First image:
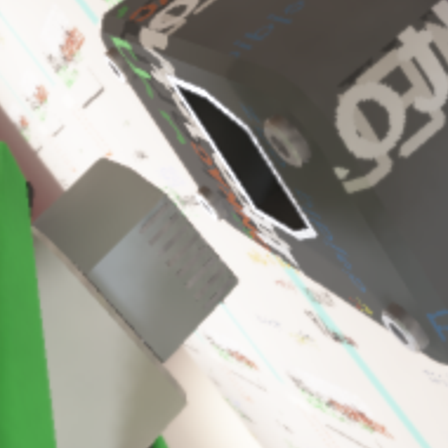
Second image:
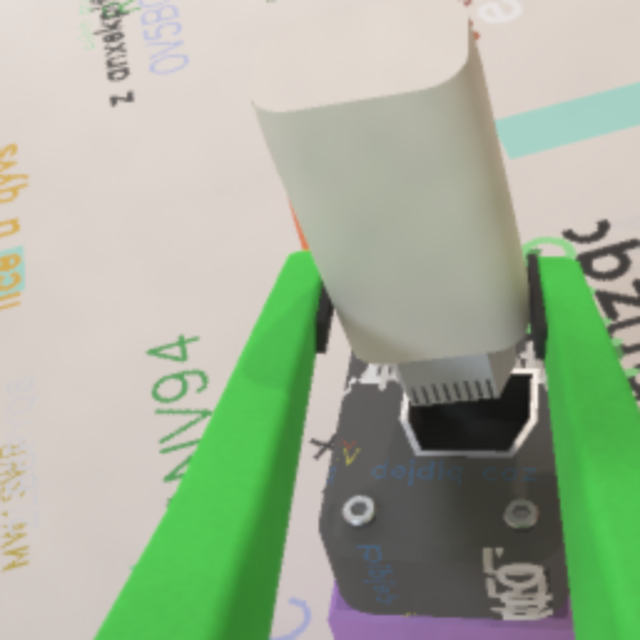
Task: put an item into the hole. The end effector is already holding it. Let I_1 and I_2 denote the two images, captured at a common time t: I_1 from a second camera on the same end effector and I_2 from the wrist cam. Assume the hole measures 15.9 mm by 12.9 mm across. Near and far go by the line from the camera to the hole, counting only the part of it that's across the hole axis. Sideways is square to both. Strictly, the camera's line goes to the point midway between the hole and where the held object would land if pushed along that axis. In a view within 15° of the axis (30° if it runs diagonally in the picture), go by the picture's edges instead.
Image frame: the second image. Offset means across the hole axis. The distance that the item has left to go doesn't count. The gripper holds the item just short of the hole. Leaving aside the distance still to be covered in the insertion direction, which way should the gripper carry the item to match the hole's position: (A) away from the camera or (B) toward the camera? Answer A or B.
B
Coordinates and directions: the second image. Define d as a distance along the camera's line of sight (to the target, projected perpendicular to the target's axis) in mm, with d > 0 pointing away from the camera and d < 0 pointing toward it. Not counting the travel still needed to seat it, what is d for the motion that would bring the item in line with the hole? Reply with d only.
-1
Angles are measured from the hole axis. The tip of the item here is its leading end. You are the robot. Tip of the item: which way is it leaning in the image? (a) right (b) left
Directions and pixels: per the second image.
a
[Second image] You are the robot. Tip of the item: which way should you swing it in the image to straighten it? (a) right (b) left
b
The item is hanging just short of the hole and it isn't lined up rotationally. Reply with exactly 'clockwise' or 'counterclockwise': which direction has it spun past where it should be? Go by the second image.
counterclockwise
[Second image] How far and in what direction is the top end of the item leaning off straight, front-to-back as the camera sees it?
3.0° toward the camera
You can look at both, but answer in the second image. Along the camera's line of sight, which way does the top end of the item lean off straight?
Toward the camera
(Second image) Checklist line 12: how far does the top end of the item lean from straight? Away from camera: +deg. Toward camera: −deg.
-3.0°
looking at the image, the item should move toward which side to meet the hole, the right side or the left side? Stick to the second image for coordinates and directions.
the right side
